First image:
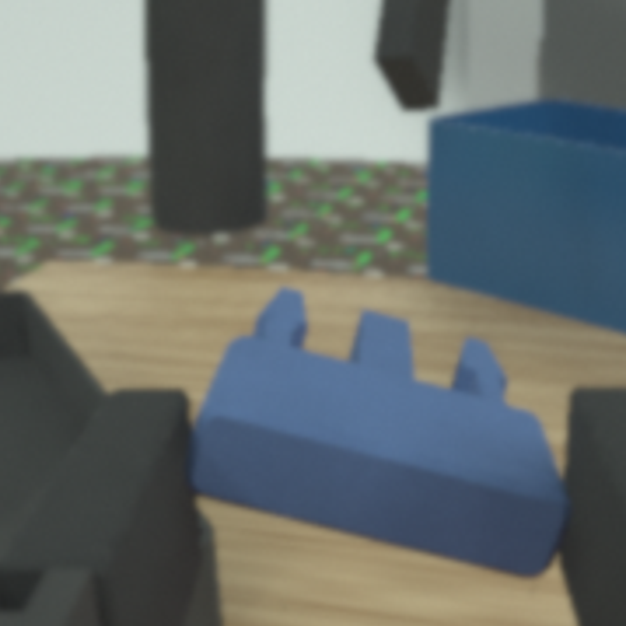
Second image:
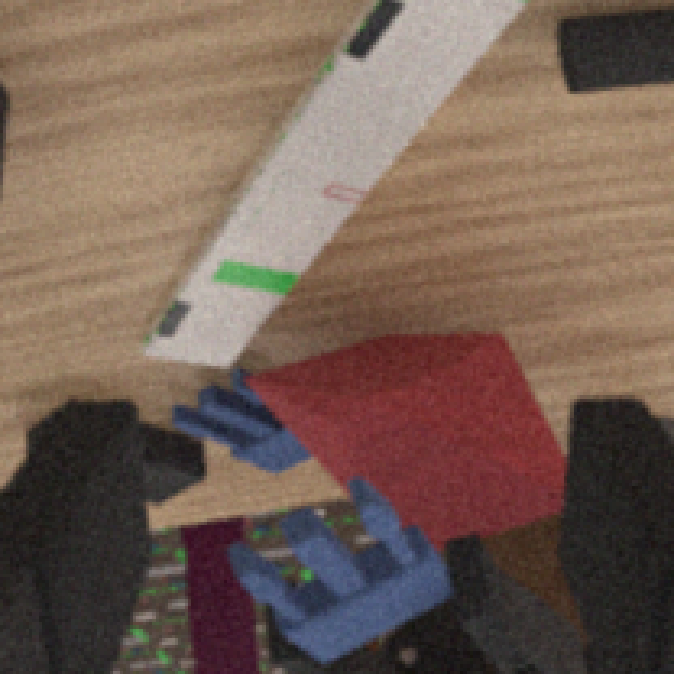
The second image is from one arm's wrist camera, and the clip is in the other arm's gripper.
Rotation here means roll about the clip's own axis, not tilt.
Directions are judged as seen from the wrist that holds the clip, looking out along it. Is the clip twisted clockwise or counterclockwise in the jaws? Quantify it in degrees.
Clockwise, 16 degrees
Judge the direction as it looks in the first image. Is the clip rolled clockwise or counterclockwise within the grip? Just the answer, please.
Clockwise
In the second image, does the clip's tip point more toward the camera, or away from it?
Toward
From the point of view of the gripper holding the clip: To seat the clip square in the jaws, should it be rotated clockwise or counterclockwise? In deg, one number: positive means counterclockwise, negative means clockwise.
16
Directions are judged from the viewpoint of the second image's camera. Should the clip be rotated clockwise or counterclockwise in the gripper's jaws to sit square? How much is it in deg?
Clockwise, 16 degrees
